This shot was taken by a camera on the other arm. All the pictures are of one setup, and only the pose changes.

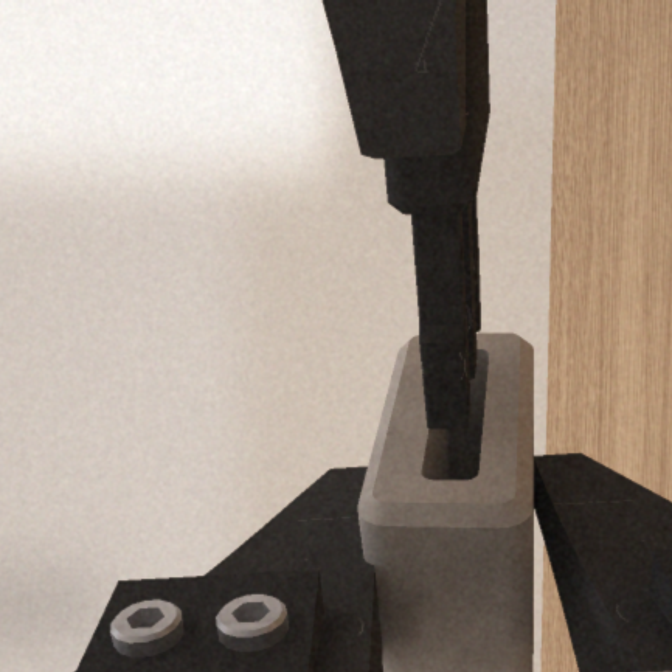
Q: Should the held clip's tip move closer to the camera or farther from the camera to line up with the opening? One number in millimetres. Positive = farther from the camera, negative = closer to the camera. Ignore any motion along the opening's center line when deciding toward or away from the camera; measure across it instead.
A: 0.0
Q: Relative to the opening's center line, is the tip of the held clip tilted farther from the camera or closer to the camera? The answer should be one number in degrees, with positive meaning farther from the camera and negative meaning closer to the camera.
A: 0
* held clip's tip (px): (456, 370)
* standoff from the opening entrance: 4.4 mm

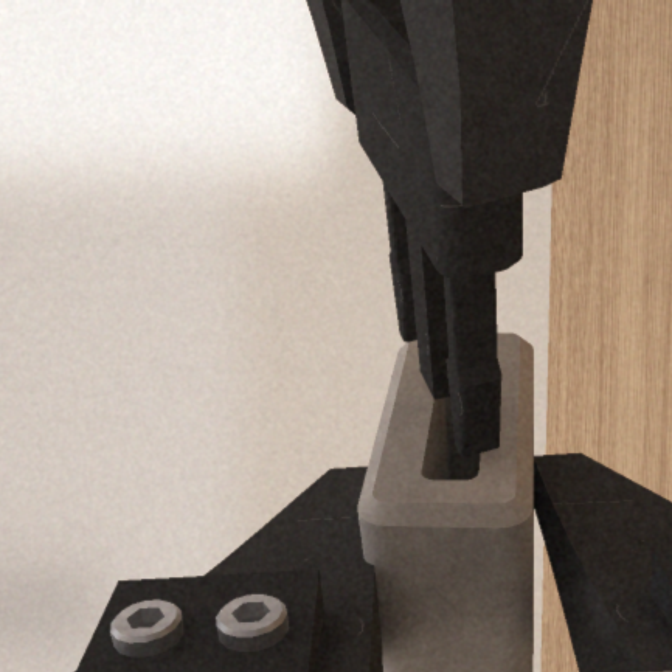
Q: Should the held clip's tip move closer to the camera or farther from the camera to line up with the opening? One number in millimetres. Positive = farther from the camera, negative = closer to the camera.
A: -1.4
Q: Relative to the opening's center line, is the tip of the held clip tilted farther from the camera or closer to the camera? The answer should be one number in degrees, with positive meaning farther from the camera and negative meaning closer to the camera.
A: 10
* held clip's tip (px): (445, 384)
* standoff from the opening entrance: 2.0 mm

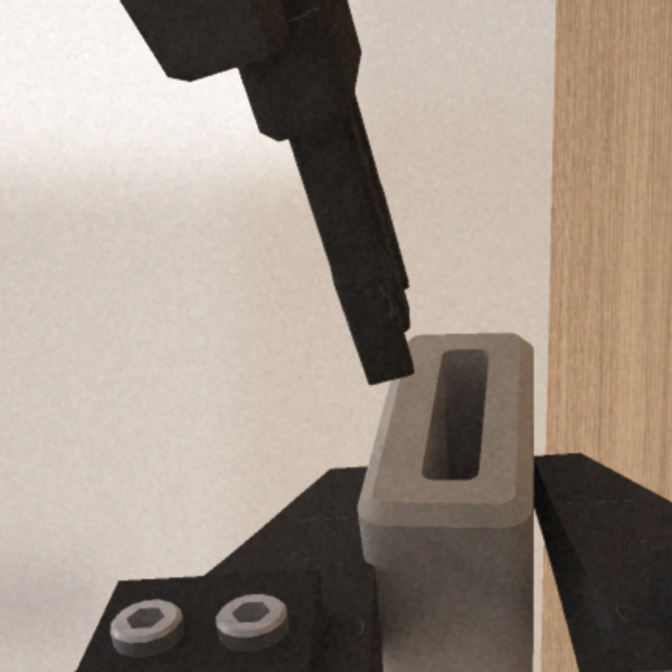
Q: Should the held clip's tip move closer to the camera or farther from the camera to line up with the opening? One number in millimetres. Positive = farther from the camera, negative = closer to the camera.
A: 4.8
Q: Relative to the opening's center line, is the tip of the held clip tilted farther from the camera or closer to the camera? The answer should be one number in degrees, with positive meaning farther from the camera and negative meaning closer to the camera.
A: -3
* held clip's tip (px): (390, 327)
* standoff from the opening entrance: 12.3 mm

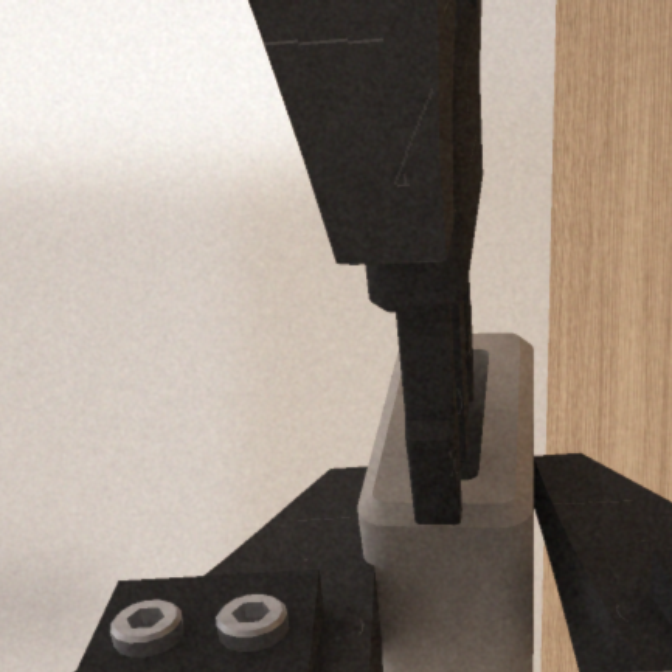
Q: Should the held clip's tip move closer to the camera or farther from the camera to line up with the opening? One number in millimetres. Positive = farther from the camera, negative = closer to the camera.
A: 9.6
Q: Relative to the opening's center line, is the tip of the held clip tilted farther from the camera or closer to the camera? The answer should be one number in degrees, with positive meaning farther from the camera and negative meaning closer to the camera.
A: 1
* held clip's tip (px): (447, 450)
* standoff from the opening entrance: 1.0 mm

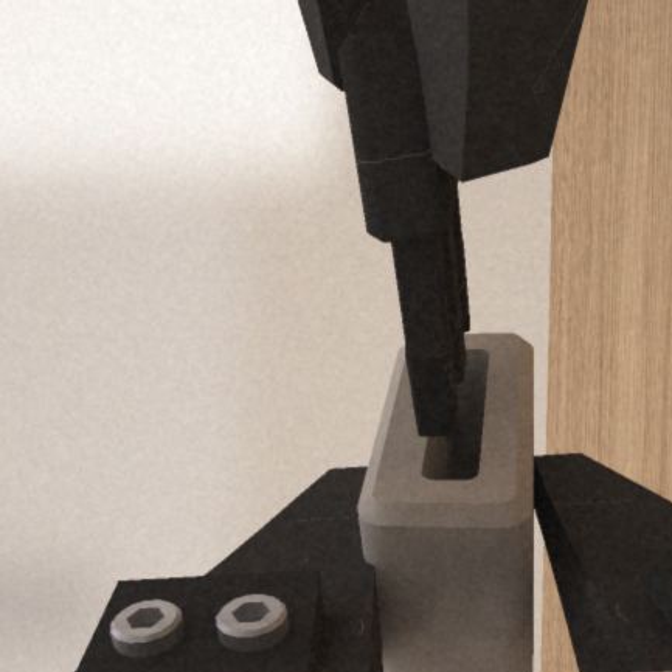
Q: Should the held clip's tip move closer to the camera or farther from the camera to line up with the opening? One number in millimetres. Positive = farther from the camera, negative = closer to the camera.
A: -2.7
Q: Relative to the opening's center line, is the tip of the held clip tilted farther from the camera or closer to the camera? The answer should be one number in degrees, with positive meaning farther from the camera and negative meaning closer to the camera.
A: 3
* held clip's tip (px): (446, 374)
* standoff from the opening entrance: 2.6 mm

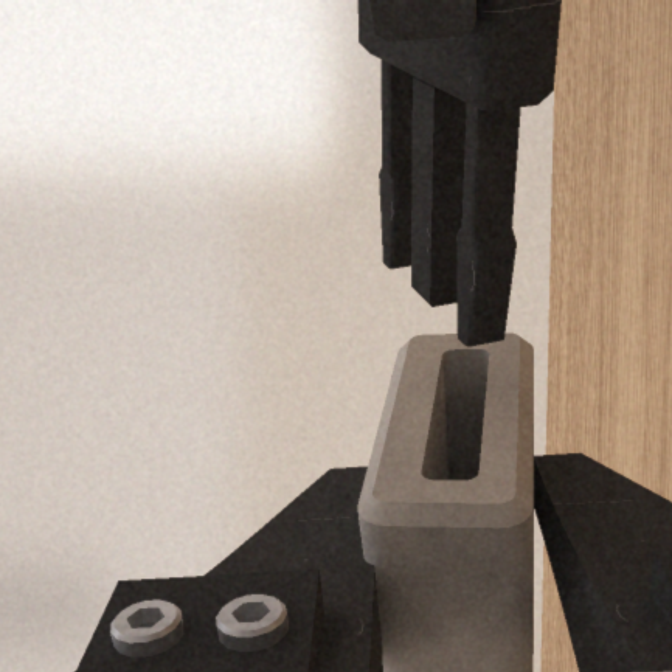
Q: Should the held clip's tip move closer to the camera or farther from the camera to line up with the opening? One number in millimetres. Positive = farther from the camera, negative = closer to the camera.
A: -3.4
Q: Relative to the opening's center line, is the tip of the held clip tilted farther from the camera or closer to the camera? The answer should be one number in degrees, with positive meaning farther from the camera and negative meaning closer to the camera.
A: 0
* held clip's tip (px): (438, 297)
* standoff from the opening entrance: 11.2 mm

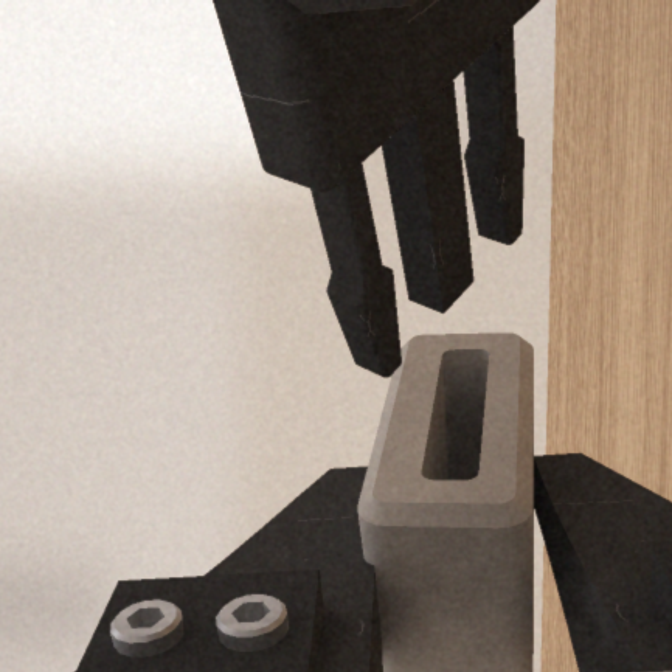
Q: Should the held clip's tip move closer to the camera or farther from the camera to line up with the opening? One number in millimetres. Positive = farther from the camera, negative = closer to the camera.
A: 3.2
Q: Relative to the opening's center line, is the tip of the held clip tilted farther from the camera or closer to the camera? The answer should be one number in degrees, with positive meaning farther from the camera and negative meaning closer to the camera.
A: 18
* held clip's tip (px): (442, 294)
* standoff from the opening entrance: 14.4 mm

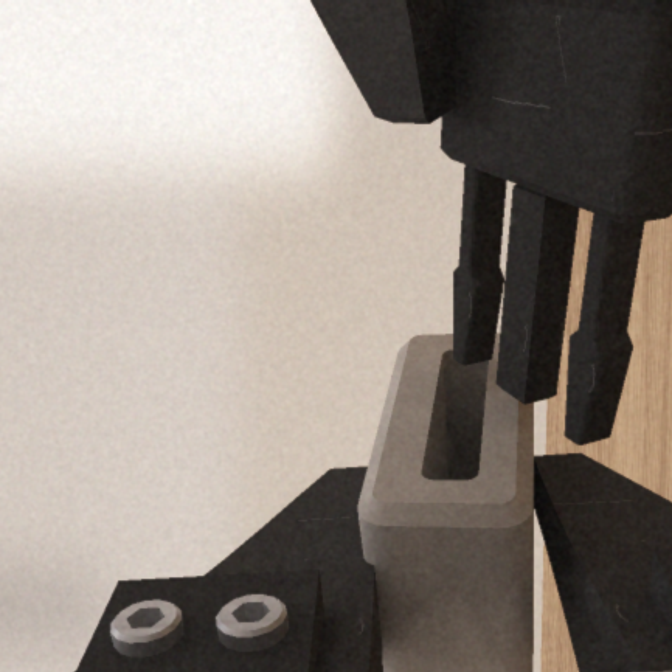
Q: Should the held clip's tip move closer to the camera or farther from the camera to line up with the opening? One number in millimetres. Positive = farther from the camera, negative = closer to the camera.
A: 0.3
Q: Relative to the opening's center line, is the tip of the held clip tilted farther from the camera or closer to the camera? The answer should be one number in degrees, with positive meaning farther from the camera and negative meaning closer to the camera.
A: -4
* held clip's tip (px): (525, 393)
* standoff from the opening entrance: 1.5 mm
